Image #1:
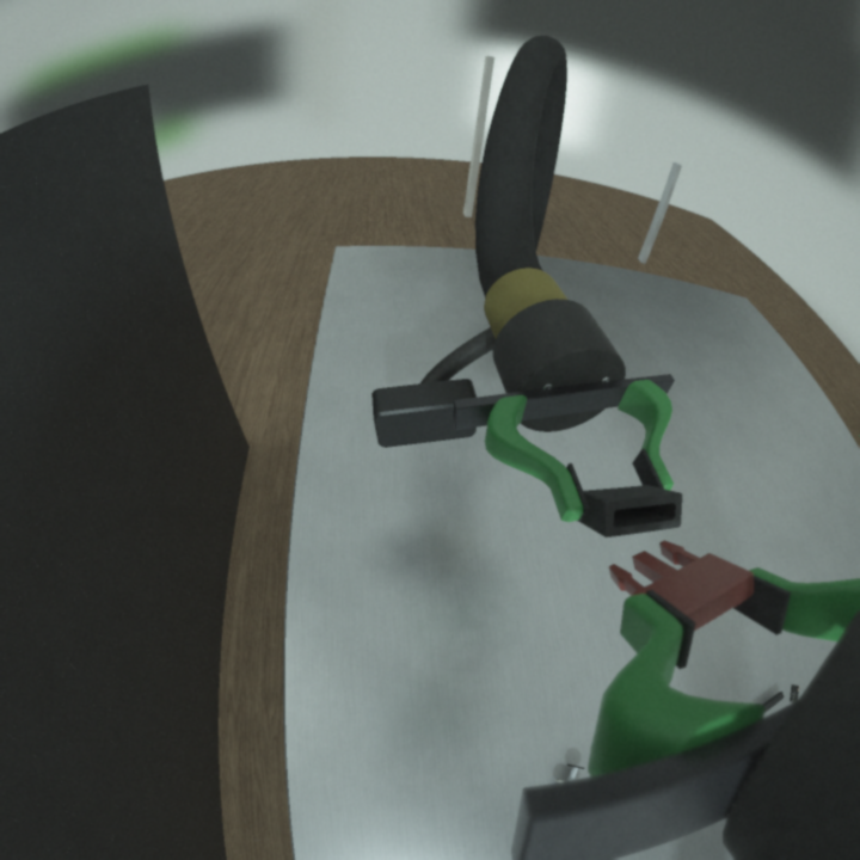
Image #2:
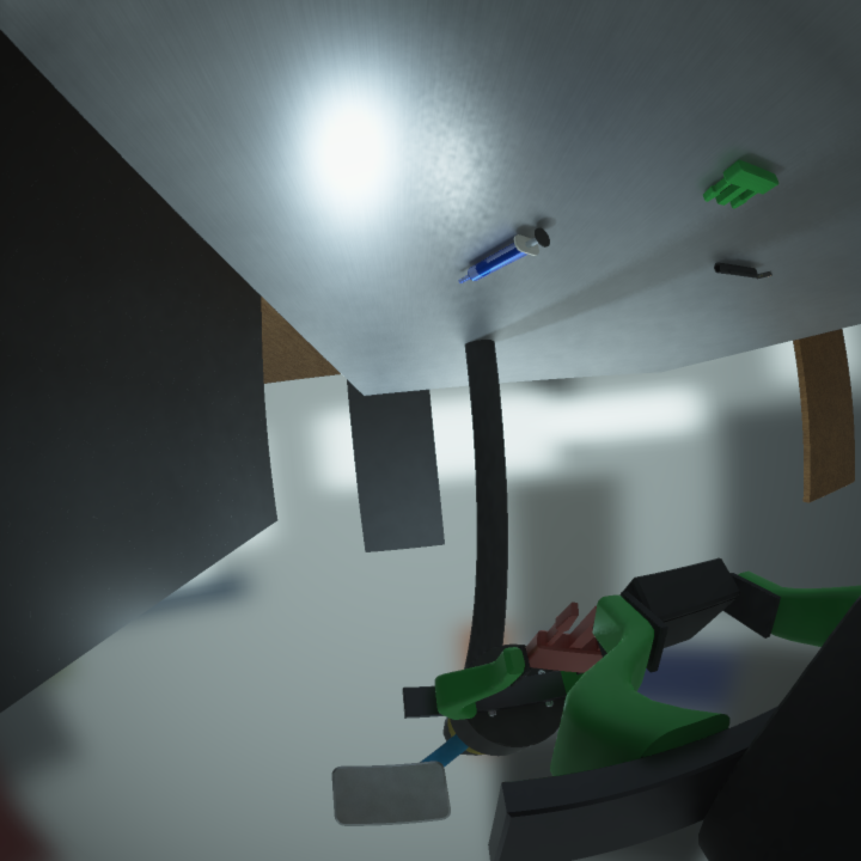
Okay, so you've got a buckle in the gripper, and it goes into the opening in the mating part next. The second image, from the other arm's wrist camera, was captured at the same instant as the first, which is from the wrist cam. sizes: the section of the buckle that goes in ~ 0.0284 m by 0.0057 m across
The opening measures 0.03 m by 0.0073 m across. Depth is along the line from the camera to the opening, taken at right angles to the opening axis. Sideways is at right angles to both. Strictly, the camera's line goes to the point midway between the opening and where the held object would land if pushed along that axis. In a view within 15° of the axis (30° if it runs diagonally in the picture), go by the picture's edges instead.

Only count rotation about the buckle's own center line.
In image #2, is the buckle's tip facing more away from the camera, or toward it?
toward

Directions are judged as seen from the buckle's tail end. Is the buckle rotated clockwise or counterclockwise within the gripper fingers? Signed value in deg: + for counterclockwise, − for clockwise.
17

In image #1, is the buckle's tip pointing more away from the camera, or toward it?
away

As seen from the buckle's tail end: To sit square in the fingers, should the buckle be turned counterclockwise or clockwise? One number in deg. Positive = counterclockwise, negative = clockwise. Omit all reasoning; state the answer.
-17
